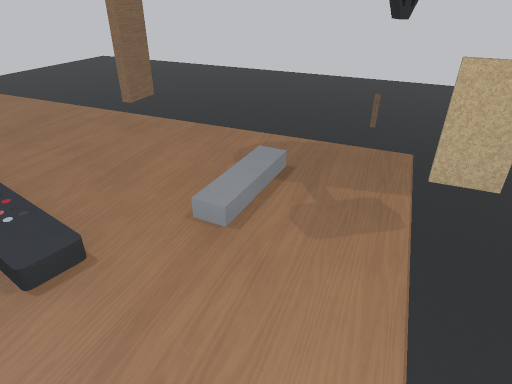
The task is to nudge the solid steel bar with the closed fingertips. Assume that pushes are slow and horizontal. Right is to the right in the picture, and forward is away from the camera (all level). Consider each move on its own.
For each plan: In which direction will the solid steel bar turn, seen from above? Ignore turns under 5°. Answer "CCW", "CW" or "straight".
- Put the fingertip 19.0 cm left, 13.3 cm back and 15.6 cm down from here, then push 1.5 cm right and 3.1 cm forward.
straight
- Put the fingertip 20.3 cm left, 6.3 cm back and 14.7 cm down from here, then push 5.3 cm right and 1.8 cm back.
CCW
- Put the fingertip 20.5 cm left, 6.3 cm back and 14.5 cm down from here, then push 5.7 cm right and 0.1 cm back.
CCW
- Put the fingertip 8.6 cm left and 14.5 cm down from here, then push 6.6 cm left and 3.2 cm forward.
CCW
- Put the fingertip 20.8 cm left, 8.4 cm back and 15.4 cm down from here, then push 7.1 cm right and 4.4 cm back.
CCW
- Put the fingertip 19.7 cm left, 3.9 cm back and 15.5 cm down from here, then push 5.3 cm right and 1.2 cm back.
CCW
